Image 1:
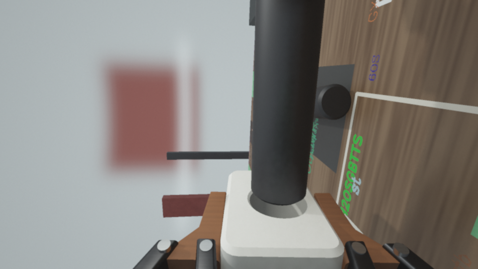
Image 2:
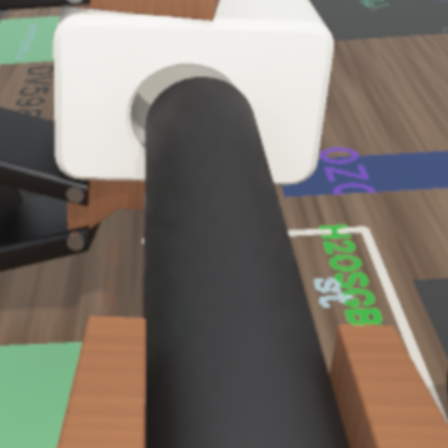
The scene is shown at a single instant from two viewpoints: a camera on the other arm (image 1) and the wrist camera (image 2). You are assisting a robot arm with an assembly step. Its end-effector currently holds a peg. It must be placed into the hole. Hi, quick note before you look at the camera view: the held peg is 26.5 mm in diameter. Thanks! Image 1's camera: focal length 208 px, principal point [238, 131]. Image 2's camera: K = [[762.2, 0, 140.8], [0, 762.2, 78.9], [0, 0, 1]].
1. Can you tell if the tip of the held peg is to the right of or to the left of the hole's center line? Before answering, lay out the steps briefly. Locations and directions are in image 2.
Tip at [199, 123], hole at [185, 118]
Gap along the axis ≈ 1.8 mm
Pushed straight in, it lands at [199, 120]
Its miss has a component of 13.0 px to the right
Scale that way ≈ 4.11 px/mm
Offset = 13.0 / 4.11 = 3.2 mm
So: Right

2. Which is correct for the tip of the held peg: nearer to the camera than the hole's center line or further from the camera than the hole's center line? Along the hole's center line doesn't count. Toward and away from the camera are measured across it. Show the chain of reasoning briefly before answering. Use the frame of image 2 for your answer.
Image 2: tip at [199, 123], hole at [185, 118]
Image 1: tip at [277, 192], hole at [277, 198]
Let g be the gap along the axis, d the offset away from image 2's camera, and s the offset to the right in image 2
s ≈ 3.2 mm
In image 2 it looks 1.6 mm out along the axis: 0.45 g + 0.89 d - 0.02 s = 1.6
In image 1 it looks 3.2 mm out along the axis: 0.86 g + 0.2 d + 0.47 s = 3.2
Solving: g = 1.7 mm, d = 1.0 mm
So: Further

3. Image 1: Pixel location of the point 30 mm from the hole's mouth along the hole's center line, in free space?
[281, 138]

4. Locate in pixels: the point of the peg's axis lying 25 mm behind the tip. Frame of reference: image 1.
[280, 143]

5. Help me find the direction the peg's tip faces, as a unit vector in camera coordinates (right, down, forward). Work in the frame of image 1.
[-0.01, 0.97, 0.25]

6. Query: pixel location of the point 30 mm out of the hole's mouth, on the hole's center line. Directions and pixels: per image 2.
[194, 183]

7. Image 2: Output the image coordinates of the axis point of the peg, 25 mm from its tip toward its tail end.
[207, 176]

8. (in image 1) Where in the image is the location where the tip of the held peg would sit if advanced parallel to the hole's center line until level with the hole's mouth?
[277, 195]

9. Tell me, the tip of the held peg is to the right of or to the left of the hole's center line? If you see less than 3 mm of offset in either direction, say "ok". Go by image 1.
ok

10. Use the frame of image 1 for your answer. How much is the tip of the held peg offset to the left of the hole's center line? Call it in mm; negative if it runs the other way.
0.3
